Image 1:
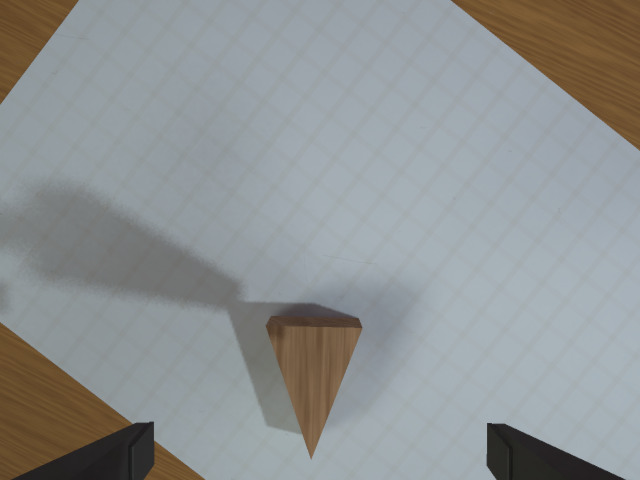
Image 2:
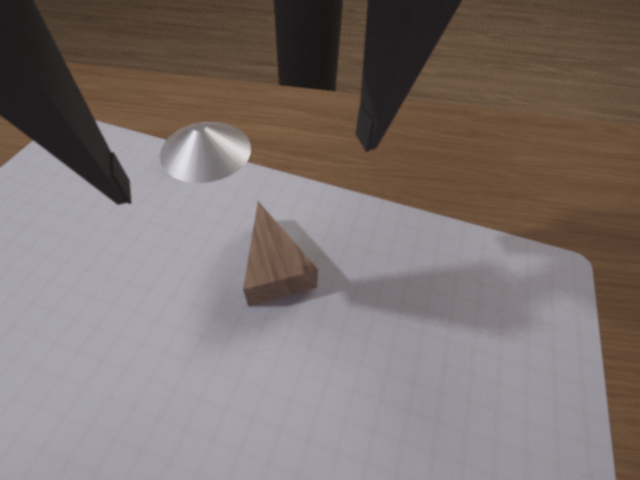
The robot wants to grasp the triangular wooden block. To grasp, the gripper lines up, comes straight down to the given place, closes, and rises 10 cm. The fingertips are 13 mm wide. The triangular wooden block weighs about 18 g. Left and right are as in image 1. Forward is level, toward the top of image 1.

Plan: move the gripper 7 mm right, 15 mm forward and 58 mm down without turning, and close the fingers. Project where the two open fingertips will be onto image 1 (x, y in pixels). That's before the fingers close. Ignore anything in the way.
[219, 344] and [454, 345]

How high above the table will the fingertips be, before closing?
33 mm

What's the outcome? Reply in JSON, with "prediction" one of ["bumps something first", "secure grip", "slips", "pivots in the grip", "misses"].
{"prediction": "misses"}

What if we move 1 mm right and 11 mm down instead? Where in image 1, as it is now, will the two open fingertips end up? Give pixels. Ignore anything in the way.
[168, 427] and [476, 428]

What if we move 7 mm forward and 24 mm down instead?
[178, 391] and [462, 392]
